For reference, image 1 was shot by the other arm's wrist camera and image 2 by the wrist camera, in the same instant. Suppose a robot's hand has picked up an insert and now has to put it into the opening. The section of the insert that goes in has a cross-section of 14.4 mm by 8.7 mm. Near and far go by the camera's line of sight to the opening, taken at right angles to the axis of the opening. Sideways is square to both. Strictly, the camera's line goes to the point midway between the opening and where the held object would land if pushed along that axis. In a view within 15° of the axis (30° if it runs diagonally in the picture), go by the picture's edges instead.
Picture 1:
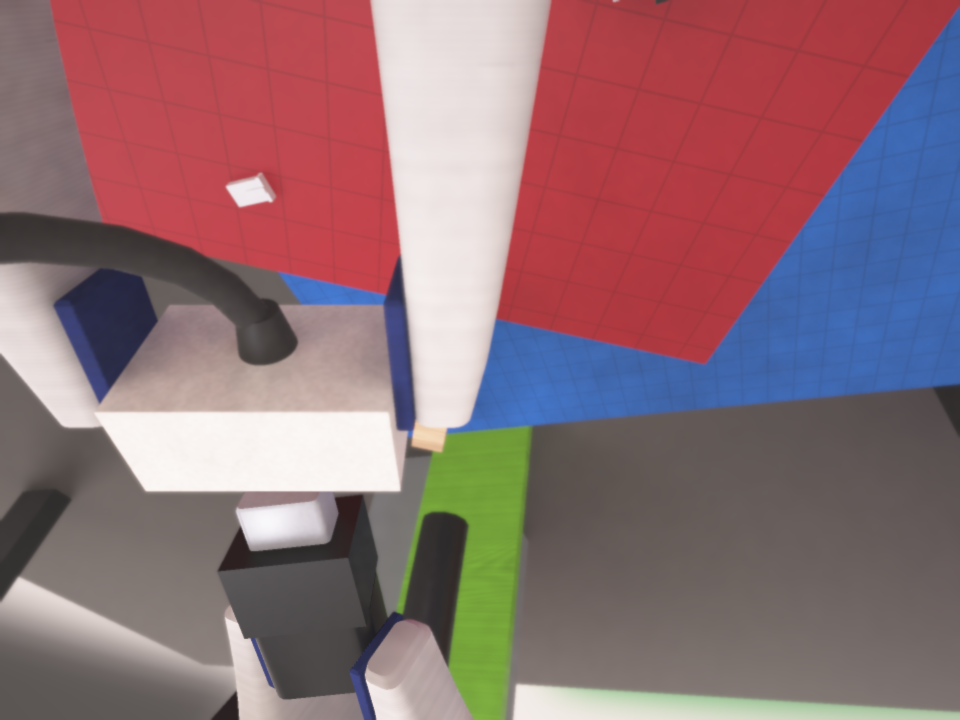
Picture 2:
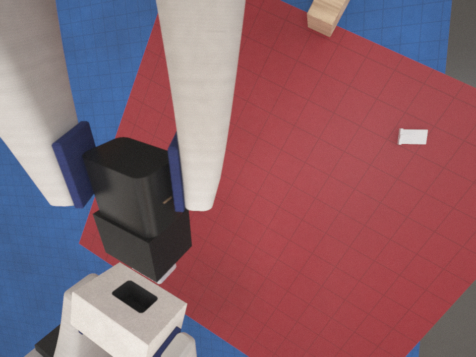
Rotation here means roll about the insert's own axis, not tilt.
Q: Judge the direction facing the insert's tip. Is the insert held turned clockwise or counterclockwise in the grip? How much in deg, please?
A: 29° counterclockwise
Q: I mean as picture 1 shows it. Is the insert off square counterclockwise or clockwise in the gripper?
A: counterclockwise
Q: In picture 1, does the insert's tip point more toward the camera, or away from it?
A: toward
